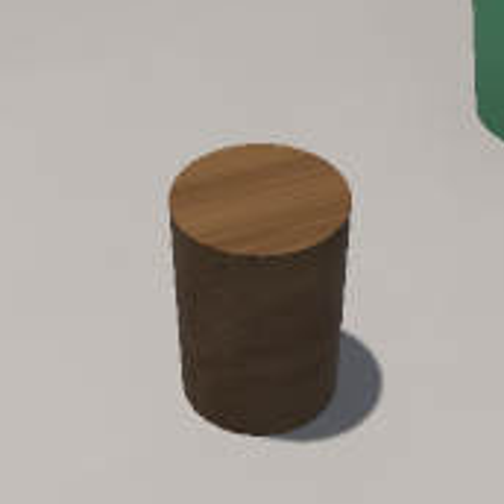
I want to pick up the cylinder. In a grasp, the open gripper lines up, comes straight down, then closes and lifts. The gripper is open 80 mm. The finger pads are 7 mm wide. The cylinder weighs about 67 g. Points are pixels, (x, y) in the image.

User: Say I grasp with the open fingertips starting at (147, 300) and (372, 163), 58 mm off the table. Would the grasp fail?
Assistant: No.
